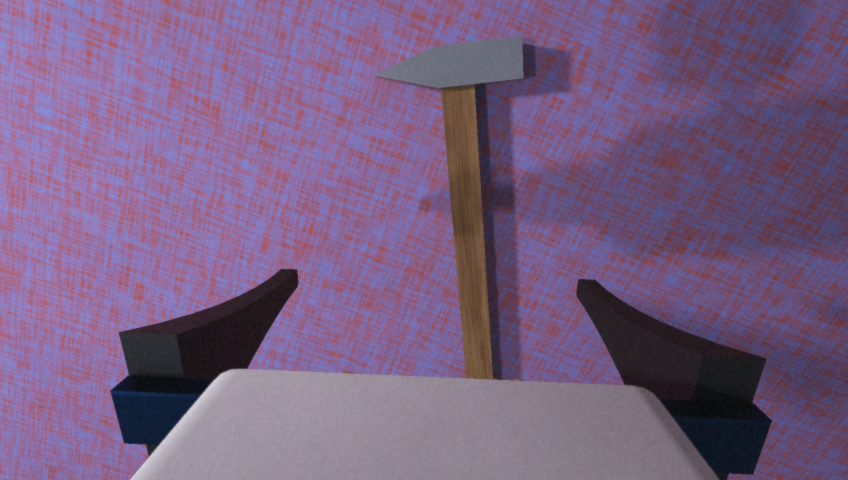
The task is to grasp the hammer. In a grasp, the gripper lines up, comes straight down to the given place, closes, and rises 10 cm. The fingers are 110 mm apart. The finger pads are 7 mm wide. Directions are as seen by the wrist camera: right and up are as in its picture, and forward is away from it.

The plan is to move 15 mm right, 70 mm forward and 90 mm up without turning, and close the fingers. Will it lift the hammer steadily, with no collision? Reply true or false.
true

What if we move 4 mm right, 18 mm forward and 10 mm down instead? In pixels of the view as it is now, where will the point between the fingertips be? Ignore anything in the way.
(444, 300)

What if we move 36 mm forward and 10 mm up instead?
(433, 252)

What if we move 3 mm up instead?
(435, 275)

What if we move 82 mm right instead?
(644, 281)

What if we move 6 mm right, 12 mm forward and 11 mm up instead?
(448, 253)

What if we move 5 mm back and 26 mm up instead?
(436, 215)

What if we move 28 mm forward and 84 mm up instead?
(434, 93)

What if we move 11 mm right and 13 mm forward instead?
(461, 278)
